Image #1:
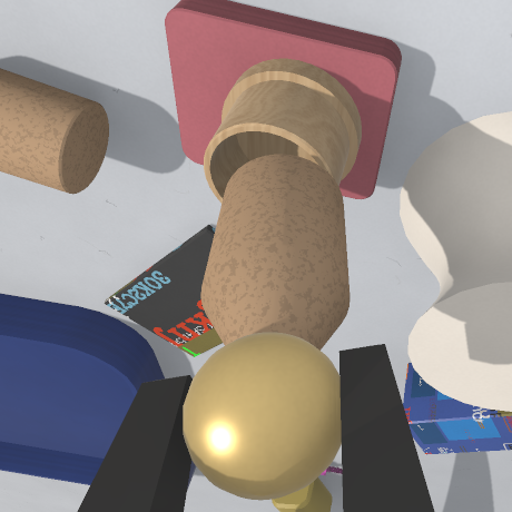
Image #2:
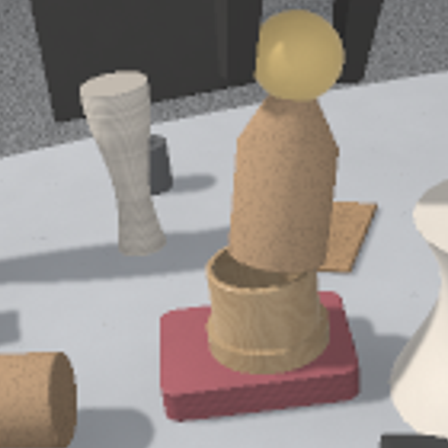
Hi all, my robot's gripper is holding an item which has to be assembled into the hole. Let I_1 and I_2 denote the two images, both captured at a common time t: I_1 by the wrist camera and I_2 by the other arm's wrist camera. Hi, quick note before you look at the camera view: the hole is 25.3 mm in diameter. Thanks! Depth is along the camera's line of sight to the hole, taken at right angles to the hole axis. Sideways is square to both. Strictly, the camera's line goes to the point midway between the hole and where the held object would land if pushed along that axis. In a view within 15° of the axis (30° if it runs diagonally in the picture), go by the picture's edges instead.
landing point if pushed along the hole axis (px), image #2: (278,265)

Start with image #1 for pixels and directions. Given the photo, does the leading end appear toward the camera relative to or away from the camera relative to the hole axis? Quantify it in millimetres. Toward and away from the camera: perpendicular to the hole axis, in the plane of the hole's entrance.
away, 1.2 mm

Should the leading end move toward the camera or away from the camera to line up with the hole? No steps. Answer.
toward
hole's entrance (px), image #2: (260,262)
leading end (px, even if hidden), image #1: (285,205)
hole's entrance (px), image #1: (269,183)
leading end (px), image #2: (277,255)
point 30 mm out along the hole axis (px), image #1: (221,290)
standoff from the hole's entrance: 3.0 mm
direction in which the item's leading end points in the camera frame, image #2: [-0.06, 0.87, 0.49]

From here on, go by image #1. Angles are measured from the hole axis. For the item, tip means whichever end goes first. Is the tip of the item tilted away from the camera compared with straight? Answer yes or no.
yes

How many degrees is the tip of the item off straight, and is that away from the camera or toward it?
11°, away from the camera
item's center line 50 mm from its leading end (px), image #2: (296,60)
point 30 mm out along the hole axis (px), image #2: (248,156)
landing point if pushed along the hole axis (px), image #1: (288,196)

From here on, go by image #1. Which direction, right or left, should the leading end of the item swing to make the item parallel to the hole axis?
right
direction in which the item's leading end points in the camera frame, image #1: [-0.10, -0.67, 0.74]
